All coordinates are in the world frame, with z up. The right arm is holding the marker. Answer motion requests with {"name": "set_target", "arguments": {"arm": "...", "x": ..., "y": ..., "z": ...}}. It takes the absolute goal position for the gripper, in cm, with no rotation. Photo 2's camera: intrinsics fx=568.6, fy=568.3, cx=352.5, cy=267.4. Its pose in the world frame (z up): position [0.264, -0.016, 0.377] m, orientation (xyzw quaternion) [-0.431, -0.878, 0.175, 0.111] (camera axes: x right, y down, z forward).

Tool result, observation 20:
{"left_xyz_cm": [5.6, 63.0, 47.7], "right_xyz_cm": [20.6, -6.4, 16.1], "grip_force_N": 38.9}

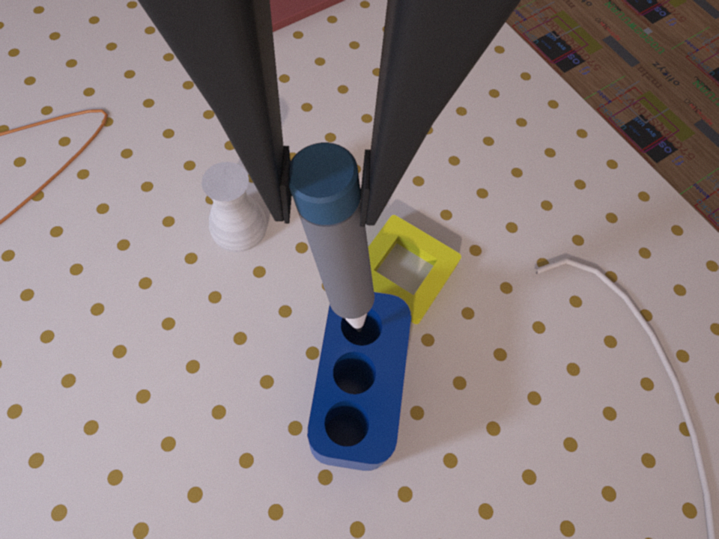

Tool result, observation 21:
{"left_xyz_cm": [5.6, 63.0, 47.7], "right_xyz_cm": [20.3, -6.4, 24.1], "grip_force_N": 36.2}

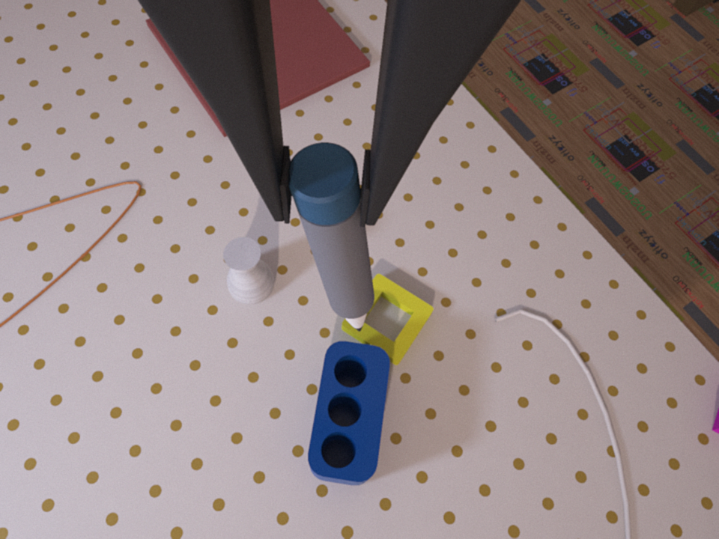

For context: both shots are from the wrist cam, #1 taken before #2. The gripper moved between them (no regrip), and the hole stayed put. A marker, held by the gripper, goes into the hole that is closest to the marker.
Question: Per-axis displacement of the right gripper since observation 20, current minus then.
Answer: [-0.3, 0.0, 8.0]

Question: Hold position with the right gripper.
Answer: {"name": "set_target", "arguments": {"arm": "right", "x": 20.3, "y": -6.4, "z": 24.1}}
